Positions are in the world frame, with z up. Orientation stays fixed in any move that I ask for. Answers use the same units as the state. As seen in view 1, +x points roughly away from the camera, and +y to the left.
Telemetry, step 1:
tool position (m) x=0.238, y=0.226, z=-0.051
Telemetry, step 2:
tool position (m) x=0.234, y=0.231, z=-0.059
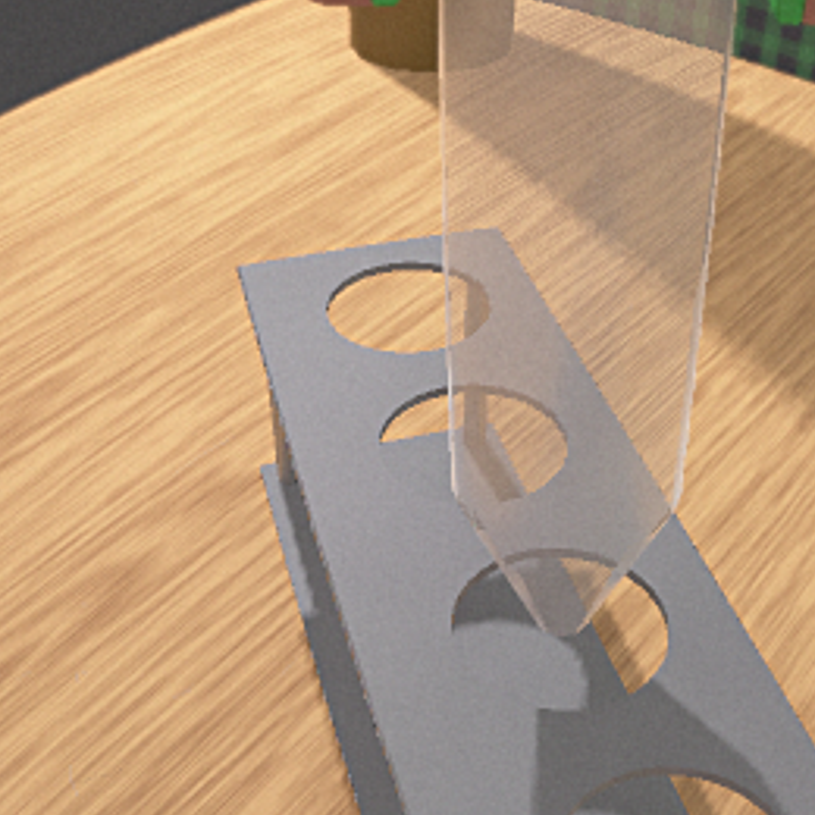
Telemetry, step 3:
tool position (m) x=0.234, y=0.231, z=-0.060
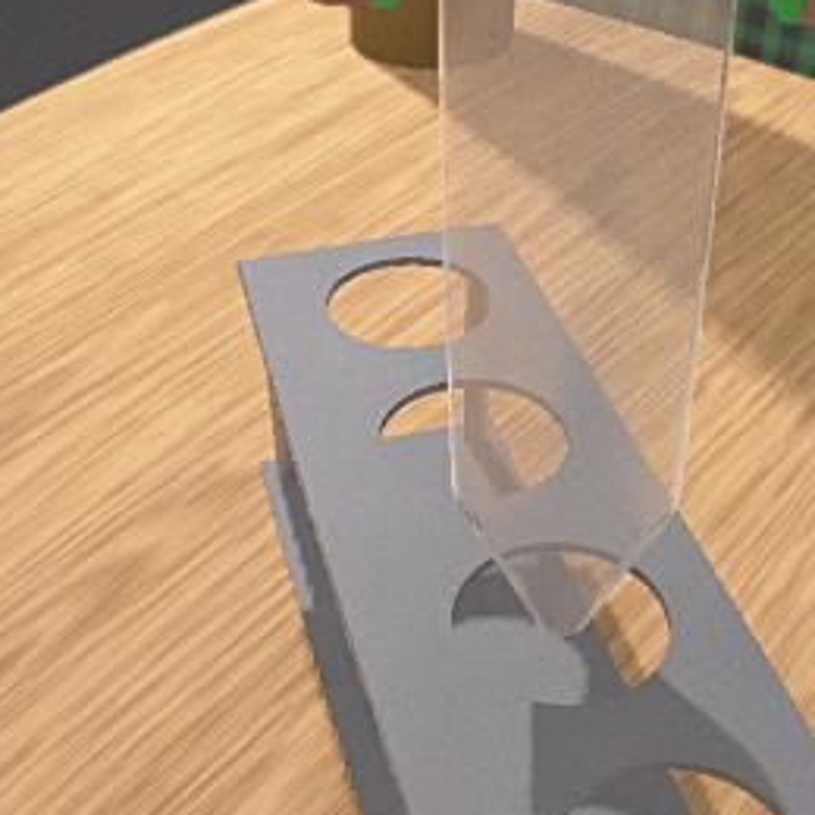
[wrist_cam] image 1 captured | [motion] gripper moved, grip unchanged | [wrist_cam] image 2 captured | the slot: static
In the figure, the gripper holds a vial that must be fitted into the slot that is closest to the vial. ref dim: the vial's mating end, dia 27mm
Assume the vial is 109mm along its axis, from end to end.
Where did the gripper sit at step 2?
x=0.234, y=0.231, z=-0.059
